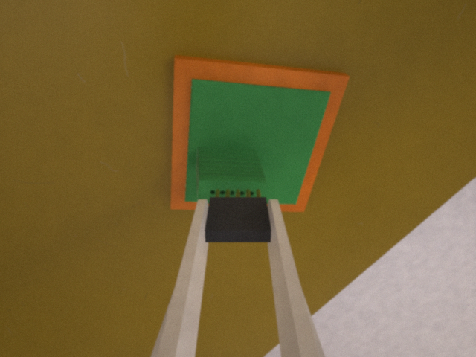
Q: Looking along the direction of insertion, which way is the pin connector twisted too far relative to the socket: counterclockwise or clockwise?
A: counterclockwise

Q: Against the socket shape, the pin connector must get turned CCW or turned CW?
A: CW

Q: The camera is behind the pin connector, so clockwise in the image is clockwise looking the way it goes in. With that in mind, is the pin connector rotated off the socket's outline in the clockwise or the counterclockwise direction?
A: It's rotated off in the counterclockwise direction.

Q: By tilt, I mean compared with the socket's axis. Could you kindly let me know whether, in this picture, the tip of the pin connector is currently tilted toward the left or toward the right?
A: The tip is tilted toward the right.

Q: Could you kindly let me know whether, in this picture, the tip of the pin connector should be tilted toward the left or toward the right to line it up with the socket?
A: The tip should be tilted toward the left.

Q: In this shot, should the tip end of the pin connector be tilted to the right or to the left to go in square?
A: It should be tilted to the left.

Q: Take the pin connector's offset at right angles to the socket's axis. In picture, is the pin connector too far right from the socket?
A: Yes

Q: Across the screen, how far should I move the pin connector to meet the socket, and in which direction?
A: 3.2 mm to the left

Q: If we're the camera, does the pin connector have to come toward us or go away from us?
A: away from us

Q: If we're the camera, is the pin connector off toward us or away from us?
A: toward us

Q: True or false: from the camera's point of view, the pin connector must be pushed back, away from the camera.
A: True

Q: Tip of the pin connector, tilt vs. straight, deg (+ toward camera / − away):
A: -10°
